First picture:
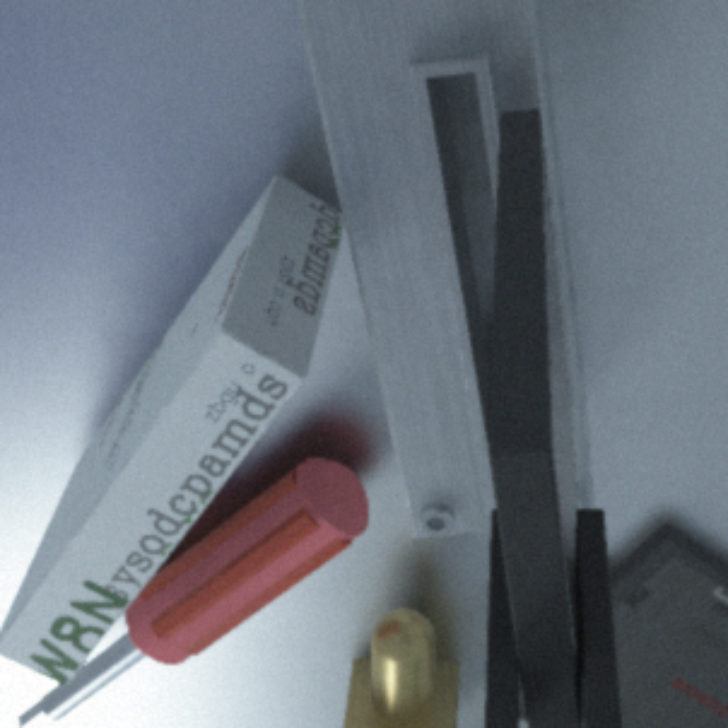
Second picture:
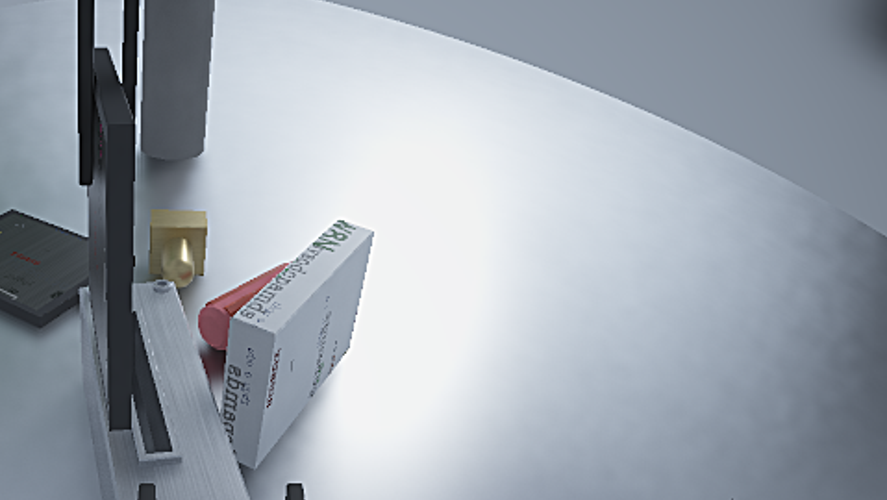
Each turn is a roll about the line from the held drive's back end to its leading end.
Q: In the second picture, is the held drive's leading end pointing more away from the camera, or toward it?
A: Away

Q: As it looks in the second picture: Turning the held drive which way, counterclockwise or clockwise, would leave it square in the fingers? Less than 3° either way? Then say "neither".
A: Clockwise

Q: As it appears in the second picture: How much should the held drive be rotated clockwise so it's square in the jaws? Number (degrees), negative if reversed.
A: 6

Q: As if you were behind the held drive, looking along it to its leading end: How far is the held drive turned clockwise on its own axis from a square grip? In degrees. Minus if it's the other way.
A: -6

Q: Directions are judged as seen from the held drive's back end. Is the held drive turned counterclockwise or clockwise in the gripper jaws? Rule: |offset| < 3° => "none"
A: Counterclockwise
